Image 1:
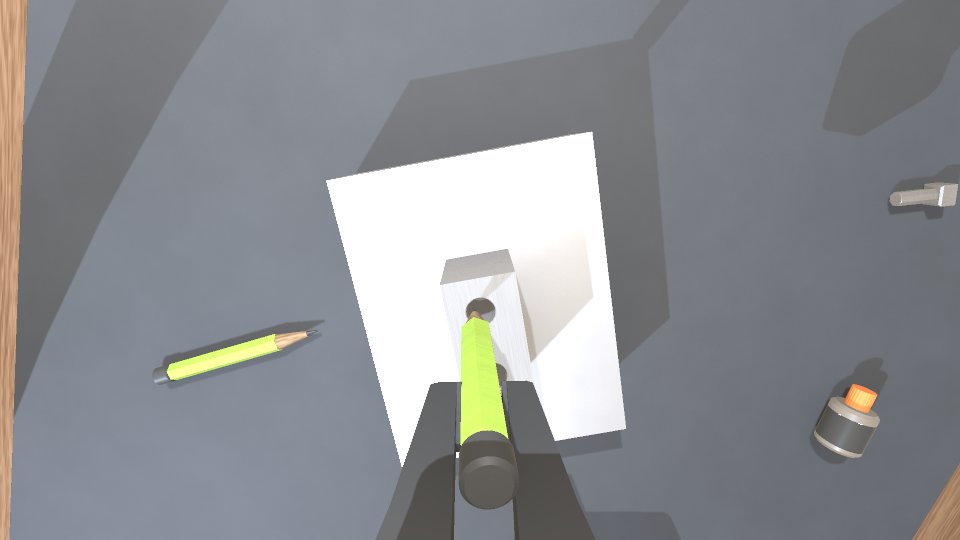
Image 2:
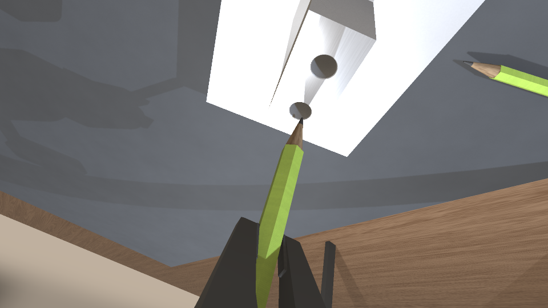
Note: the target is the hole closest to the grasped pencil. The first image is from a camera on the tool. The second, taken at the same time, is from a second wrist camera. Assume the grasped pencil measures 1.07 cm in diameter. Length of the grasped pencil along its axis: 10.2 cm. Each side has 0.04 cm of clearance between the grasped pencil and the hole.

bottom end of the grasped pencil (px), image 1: (474, 310)
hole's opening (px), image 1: (480, 312)
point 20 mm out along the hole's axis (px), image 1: (481, 331)
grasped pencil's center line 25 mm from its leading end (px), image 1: (476, 332)
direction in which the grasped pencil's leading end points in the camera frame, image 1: [-0.05, -0.22, 0.97]
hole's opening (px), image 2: (300, 111)
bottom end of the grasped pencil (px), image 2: (302, 118)
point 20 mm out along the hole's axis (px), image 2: (294, 137)
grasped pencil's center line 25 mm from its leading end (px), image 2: (292, 152)
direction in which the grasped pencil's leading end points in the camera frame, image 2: [0.24, -0.74, 0.63]
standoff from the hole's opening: 2.2 mm
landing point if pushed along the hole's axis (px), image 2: (302, 115)
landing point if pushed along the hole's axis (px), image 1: (474, 308)
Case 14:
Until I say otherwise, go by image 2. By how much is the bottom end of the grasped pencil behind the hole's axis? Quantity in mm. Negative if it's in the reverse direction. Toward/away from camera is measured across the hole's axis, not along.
2.4
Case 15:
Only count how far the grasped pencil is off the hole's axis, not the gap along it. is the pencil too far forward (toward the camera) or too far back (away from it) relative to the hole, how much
too far back, 2.4 mm
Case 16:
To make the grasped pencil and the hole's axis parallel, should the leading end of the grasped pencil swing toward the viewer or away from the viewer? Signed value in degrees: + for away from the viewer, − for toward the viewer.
1
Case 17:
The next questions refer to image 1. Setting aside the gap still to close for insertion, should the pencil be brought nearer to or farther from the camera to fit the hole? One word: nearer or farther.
farther
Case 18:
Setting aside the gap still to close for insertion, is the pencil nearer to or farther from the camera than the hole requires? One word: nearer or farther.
nearer
